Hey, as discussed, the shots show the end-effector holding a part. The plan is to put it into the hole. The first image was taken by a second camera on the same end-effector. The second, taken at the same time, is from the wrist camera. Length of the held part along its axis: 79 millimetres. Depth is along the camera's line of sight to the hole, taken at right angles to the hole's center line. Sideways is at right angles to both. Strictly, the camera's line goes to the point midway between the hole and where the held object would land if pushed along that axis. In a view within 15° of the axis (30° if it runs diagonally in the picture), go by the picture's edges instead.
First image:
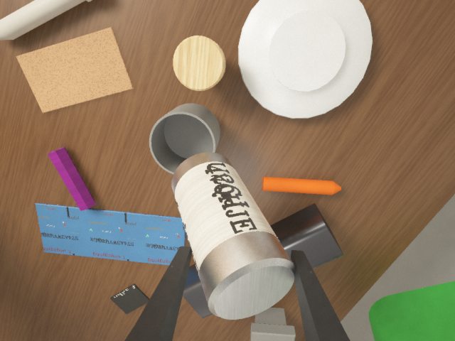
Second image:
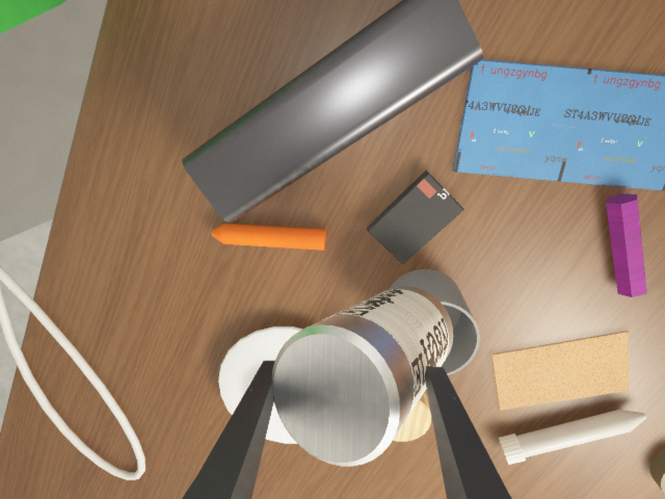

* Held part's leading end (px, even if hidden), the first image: (202, 177)
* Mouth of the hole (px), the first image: (182, 145)
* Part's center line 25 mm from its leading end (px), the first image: (215, 204)
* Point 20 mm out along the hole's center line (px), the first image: (175, 154)
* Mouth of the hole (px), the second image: (434, 341)
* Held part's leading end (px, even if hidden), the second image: (408, 329)
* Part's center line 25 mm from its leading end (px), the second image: (391, 344)
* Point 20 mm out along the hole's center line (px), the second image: (442, 366)
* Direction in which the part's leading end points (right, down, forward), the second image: [0.44, -0.06, 0.90]
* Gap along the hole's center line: 15.4 mm
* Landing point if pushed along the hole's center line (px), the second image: (405, 311)
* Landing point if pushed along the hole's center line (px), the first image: (205, 168)
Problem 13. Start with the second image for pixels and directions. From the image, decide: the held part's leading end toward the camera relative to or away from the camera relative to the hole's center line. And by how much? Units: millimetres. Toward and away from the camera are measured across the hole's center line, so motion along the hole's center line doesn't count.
19.2 mm toward
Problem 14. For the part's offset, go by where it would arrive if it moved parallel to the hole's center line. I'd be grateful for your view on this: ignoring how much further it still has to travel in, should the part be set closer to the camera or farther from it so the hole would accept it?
farther
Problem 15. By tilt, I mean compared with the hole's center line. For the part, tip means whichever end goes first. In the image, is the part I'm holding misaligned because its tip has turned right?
Yes
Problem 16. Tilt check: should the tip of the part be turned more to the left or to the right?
left
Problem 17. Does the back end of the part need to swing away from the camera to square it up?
Yes
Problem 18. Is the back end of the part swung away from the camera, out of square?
No
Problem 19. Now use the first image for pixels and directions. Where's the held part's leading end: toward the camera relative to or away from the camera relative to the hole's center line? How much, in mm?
6.6 mm away
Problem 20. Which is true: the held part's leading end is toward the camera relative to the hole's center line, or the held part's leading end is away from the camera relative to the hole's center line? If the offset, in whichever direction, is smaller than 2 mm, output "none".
Away
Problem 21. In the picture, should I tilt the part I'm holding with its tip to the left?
No
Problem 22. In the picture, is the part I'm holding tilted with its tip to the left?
Yes
